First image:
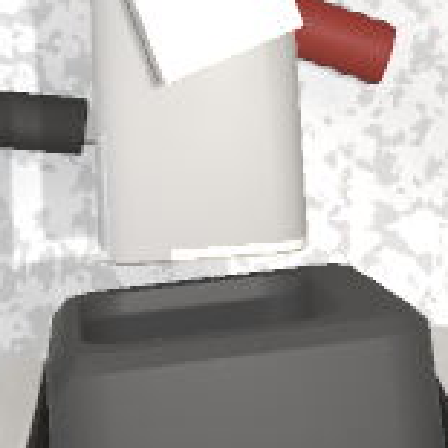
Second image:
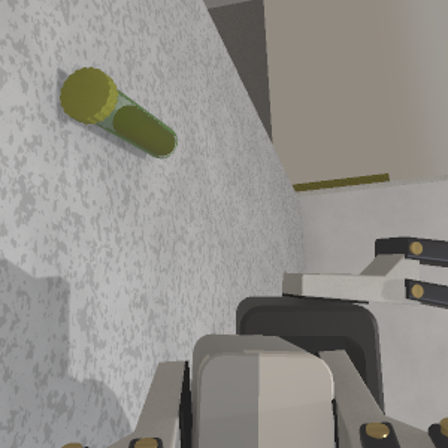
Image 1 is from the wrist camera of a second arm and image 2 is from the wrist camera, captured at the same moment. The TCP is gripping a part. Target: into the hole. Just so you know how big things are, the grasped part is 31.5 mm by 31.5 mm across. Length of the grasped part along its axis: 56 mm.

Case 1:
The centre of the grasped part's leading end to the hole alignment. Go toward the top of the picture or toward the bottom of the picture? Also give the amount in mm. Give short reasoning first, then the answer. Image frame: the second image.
Tip at (241, 388), hole at (314, 393)
Gap along the axis ≈ 5.5 mm
Pushed straight in, it lands at (240, 385)
Its miss has a component of 8.3 px toward the top of the picture
Scale that way ≈ 3.41 px/mm
Offset = 8.3 / 3.41 = 2.4 mm
Answer: 2.4 mm down
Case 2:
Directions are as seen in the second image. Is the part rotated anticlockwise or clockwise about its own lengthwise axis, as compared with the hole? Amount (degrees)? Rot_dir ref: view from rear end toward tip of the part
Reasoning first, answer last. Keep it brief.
Across its tip, its midline runs from (193, 387) to (288, 390)
Matched to the hole, that would run from (192, 389) to (288, 387)
So it's rolled about 2° clockwise
Answer: 2 deg clockwise
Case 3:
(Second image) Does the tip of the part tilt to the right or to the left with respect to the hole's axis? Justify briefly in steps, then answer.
Tip at (241, 388)
50 mm back along its center line: (263, 424)
If it were straight, that would be at (247, 433)
The difference has a component of 15.7 px to the right
At about 4.27 px/mm, that's 15.7 / 4.27 = 3.7 mm
Its rear end leans asin(3.7 / 50) = 4° that way, so its tip points to the left
Answer: left
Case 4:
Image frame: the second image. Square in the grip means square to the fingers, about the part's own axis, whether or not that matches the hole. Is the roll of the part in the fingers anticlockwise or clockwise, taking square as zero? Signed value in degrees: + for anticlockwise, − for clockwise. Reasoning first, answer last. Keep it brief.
Across its tip, its midline runs from (193, 387) to (288, 390)
Square in the fingers, that would run from (192, 392) to (288, 384)
So it's rolled about 6° clockwise
Answer: -6
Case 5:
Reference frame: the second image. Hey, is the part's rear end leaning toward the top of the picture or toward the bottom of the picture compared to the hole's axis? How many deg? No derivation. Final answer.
2 deg up
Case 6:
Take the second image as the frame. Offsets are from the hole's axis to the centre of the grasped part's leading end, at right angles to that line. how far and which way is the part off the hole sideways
23.8 mm left
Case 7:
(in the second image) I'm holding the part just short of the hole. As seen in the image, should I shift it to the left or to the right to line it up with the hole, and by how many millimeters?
To the right, 23.8 mm
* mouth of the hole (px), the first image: (203, 305)
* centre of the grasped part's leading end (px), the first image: (200, 238)
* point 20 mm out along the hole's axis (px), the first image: (189, 153)
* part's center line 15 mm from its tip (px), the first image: (195, 141)
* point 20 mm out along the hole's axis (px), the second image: (324, 408)
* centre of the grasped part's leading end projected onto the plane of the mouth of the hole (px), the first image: (203, 275)
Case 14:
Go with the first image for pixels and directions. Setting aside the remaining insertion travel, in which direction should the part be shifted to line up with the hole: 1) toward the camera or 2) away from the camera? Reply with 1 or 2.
1
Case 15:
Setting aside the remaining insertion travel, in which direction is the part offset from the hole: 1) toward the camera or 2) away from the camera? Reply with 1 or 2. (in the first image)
2
